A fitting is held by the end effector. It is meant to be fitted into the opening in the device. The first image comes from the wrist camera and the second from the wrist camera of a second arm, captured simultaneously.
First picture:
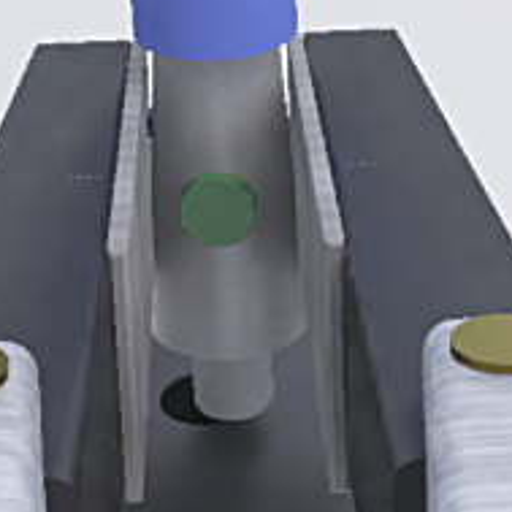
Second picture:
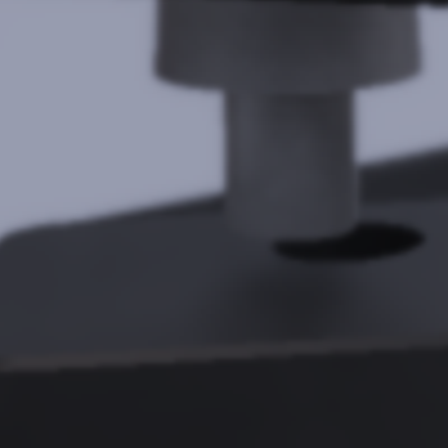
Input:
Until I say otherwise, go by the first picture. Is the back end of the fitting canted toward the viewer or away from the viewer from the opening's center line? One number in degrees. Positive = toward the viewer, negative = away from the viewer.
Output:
-2
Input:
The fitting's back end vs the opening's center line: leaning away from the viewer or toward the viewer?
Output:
Away
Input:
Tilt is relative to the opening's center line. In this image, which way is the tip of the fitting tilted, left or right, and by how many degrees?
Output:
Right, 2 degrees
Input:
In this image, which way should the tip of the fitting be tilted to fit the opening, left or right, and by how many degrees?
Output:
Left, 2 degrees
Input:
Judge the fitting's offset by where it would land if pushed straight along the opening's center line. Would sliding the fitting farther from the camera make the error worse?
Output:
No
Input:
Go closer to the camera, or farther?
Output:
Farther.
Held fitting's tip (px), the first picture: [233, 399]
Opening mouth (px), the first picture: [202, 398]
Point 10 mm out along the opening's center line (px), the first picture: [200, 282]
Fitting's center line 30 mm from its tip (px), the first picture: [214, 17]
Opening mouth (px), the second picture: [348, 241]
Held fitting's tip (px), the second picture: [291, 226]
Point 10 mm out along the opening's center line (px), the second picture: [335, 18]
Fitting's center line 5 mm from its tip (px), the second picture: [289, 111]
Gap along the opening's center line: 1 mm
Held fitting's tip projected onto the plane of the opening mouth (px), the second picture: [294, 259]
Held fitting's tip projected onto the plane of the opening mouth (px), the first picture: [234, 416]
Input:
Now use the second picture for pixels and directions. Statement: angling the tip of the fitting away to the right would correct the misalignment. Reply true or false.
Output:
true
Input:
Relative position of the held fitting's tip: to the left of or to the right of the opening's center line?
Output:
Left
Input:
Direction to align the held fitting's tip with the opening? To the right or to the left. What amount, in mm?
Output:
Right, 2 mm
